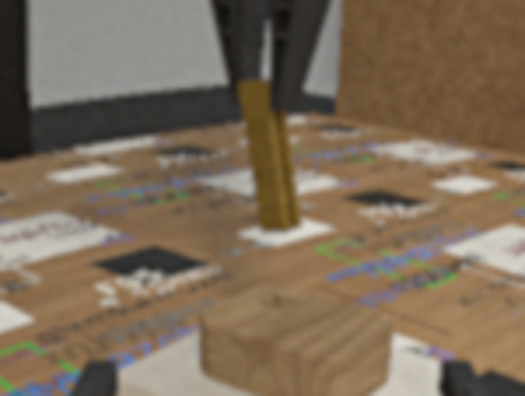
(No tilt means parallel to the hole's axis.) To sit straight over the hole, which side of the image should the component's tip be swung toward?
Left
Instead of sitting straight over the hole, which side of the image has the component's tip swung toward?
Right
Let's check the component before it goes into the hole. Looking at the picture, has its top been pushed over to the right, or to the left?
Left
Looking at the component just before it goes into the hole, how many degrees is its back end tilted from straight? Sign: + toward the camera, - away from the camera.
-5.8°
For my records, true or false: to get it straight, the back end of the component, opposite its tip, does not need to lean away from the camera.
True
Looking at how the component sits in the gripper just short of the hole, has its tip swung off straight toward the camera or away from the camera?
Its tip has swung 5.8° toward the camera.
